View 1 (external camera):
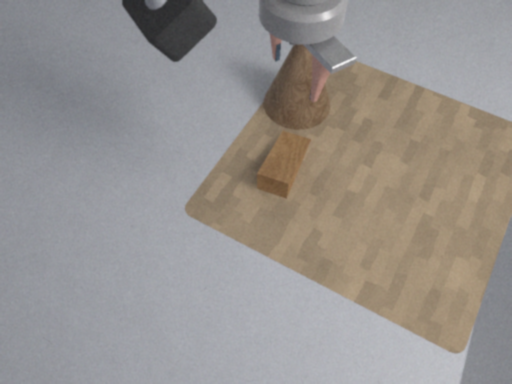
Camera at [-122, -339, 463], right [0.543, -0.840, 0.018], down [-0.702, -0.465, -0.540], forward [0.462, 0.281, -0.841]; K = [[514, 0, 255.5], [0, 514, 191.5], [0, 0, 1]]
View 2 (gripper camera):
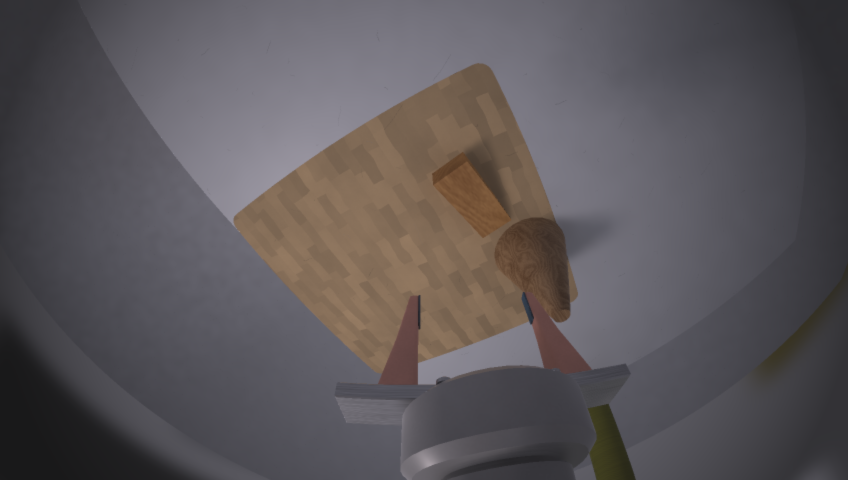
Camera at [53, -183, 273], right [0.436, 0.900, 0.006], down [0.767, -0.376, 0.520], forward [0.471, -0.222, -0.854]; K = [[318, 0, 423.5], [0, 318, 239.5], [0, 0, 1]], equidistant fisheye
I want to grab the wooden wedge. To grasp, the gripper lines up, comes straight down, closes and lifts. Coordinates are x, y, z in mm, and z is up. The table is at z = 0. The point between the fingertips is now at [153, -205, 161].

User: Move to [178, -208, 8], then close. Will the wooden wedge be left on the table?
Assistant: Yes.

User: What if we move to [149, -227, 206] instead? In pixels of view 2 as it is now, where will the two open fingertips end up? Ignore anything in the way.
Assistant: [364, 385] and [491, 383]

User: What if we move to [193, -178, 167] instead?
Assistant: [502, 339] and [585, 331]

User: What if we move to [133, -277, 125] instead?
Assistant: [301, 272] and [379, 272]

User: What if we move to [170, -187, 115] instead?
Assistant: [459, 256] and [536, 254]

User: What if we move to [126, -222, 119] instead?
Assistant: [371, 223] and [459, 222]

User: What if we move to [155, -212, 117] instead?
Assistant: [411, 253] and [493, 252]

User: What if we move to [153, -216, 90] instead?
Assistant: [406, 231] and [479, 230]

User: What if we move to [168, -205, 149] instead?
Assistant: [432, 301] and [523, 298]
